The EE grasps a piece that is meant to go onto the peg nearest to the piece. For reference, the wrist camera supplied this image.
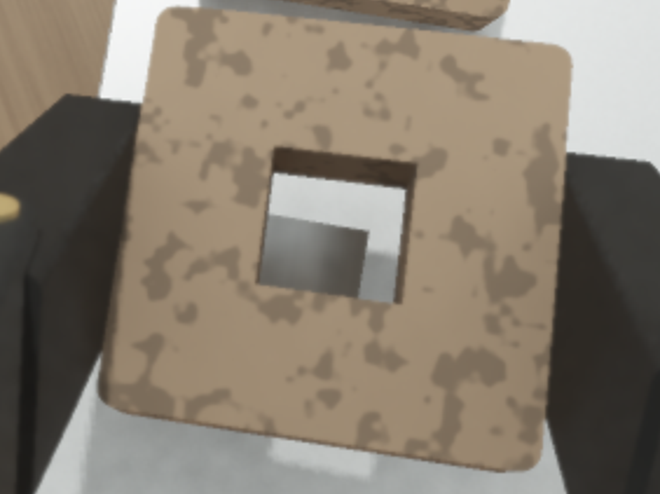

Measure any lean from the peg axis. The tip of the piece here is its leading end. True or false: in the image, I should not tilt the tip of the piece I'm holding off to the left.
False
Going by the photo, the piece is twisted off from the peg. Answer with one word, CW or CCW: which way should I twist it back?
CW
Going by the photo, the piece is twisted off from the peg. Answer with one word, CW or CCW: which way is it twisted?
CCW
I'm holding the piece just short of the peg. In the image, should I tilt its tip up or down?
Up
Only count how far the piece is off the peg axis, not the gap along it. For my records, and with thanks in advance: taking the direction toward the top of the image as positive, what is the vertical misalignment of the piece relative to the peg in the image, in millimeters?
+3.5 mm
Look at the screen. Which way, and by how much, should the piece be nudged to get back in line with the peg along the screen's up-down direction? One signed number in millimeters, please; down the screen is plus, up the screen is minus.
+3.5 mm
